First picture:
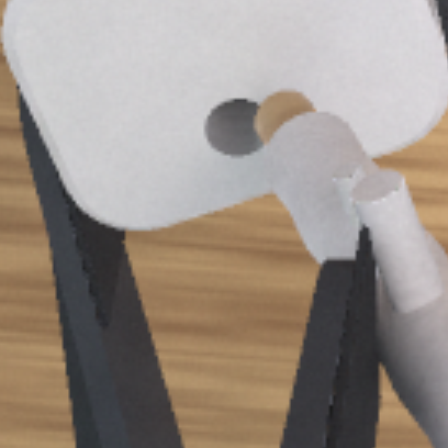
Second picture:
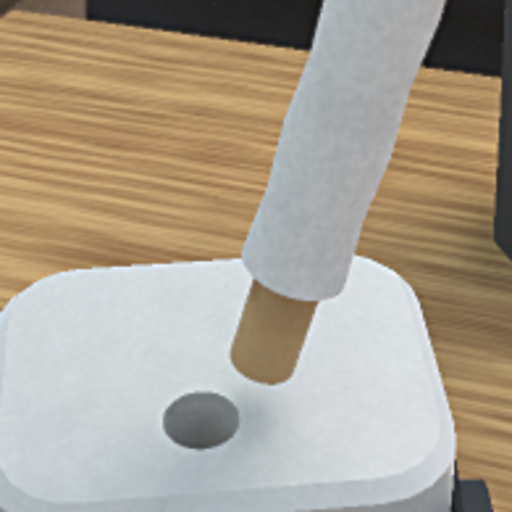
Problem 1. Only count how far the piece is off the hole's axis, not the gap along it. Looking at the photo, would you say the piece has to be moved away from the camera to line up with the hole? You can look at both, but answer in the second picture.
No
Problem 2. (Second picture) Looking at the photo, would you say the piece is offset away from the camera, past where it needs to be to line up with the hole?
Yes
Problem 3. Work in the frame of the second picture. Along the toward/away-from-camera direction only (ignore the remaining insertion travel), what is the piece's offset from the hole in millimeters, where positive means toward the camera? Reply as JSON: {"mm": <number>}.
{"mm": -2}
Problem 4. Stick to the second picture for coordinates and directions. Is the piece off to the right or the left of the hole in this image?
The right
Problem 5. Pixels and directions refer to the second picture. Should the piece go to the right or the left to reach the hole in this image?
The left
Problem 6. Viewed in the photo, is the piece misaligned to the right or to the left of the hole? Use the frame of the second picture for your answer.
Right
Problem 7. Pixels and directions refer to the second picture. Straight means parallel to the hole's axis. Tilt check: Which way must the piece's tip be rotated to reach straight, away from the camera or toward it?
The tip must be rotated 5° away from the camera.
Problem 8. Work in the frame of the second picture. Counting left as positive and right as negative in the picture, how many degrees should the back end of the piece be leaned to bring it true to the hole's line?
16°
